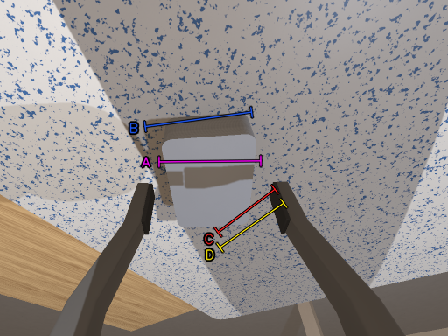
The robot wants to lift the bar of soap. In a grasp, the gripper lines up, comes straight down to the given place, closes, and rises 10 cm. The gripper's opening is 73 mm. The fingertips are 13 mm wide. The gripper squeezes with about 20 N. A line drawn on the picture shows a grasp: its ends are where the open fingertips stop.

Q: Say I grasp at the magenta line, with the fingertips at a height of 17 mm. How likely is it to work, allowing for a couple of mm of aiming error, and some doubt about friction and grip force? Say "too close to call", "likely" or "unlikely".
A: likely
